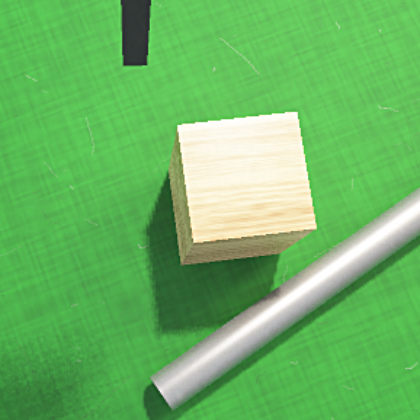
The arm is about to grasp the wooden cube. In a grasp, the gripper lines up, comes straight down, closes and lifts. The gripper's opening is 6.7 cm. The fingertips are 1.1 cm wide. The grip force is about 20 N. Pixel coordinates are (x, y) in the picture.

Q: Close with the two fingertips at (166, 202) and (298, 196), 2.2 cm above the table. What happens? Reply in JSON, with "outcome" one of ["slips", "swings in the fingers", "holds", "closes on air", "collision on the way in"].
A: {"outcome": "holds"}
